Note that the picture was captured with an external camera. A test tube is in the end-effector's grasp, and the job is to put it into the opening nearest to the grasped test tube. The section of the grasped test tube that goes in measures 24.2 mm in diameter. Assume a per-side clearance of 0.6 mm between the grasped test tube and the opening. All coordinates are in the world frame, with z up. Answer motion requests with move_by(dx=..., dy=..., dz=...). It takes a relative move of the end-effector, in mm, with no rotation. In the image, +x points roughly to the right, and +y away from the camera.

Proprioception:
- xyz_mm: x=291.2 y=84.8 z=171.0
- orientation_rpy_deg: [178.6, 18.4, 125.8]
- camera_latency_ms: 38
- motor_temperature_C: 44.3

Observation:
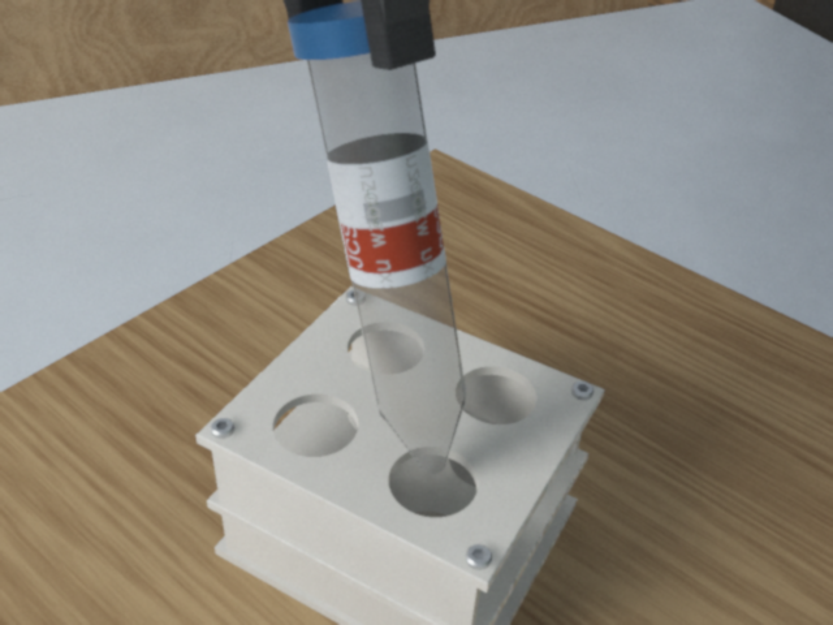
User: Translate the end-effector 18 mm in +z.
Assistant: move_by(dx=0.0, dy=0.0, dz=18.0)
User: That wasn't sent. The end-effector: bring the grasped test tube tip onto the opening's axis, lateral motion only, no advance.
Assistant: move_by(dx=0.1, dy=-1.1, dz=0.0)
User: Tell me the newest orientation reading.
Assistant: [178.6, 18.4, 125.8]
